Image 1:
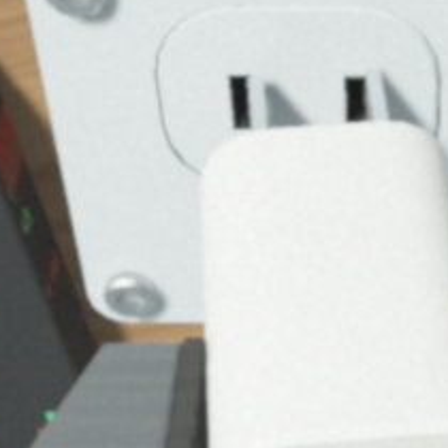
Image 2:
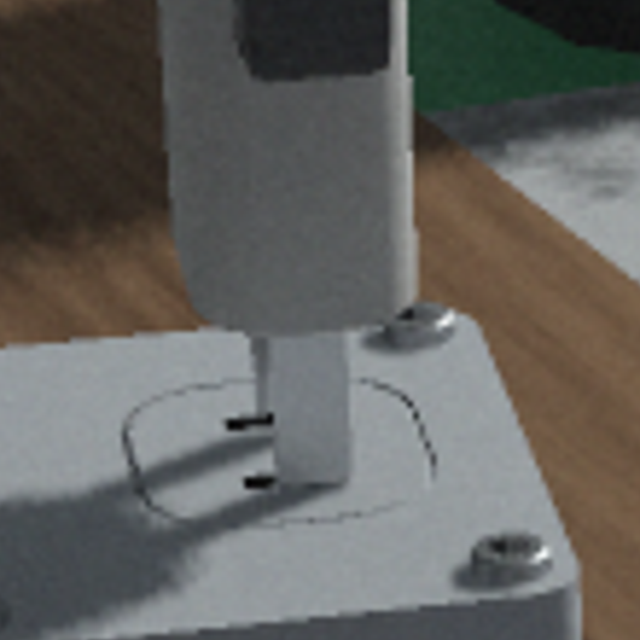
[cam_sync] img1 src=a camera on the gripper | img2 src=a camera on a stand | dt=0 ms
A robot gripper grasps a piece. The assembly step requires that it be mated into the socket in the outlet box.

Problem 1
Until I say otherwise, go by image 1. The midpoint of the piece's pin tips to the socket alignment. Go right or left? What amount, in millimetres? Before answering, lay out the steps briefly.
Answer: Tip at (315, 94), socket at (299, 103)
Gap along the axis ≈ 0.9 mm
Pushed straight in, it lands at (315, 88)
Its miss has a component of 14.8 px right
Scale that way ≈ 9.06 px/mm
Offset = 14.8 / 9.06 = 1.6 mm
Answer: left, 1.6 mm

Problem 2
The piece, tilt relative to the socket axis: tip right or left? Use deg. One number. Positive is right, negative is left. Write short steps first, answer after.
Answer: Tip at (315, 94)
50 mm back along its center line: (356, 432)
If it were straight, that would be at (291, 437)
The difference has a component of 63.7 px right
At about 11.35 px/mm, that's 63.7 / 11.35 = 5.6 mm
Its tail end leans asin(5.6 / 50) = 6° that way, so its tip points left
Answer: -6

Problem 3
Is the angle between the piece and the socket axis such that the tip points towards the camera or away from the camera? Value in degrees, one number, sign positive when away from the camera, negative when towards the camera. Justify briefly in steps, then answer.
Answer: If it were straight, the piece would be seen about 37° from end-on
It's seen about 36° from end-on
Its tail end leans 37 - 36 = 1° towards the camera, so its tip points away from the camera
Answer: 1

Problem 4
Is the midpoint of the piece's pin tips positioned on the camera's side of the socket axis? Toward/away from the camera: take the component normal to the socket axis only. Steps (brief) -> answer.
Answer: Image 1: tip at (315, 94), socket at (299, 103)
Image 2: tip at (303, 445), socket at (278, 449)
Let g be the gap along the axis, d the offset away from image 1's camera, and s the offset to the right in image 1
s ≈ 1.6 mm
In image 1 it looks -1.1 mm out along the axis: 0.6 g + 0.8 d - 0.01 s = -1.1
In image 2 it looks 0.2 mm out along the axis: 0.92 g - 0.4 s = 0.2
Solving: g = 0.9 mm, d = -2.0 mm
Answer: yes
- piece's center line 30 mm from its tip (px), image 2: (288, 134)
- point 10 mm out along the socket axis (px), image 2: (270, 342)
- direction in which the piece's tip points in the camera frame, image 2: [-0.08, 0.83, 0.55]
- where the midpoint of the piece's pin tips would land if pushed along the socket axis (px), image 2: (304, 455)

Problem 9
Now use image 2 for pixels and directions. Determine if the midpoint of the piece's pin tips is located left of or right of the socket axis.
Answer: right

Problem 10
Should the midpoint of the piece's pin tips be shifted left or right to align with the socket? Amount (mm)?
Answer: left, 2.1 mm
